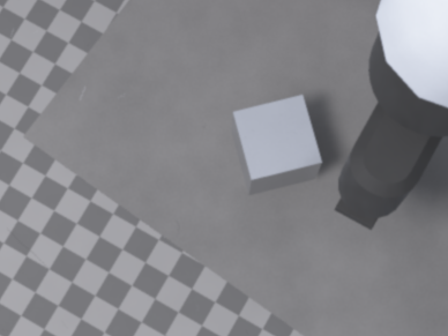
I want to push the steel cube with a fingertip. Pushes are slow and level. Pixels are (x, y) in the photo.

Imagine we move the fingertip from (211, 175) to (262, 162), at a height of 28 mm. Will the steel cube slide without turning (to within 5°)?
No.
